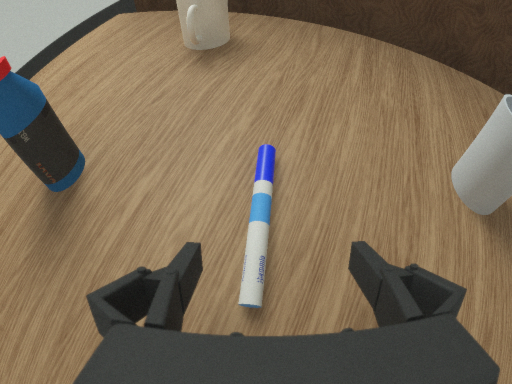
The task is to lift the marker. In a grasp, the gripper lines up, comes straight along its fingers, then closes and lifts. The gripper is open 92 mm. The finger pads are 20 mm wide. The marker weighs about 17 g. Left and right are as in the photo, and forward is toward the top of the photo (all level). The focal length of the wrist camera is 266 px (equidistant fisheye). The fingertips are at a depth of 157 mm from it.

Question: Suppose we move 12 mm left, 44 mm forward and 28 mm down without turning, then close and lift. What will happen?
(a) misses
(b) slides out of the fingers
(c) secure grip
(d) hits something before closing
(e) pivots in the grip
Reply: c

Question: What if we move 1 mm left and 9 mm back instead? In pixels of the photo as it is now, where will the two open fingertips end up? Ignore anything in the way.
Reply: (200, 270) and (350, 268)

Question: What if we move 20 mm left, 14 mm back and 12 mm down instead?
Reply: (174, 282) and (317, 284)

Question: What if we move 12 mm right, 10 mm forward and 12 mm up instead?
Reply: (220, 235) and (371, 233)

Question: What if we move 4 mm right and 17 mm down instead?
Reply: (213, 265) and (348, 263)
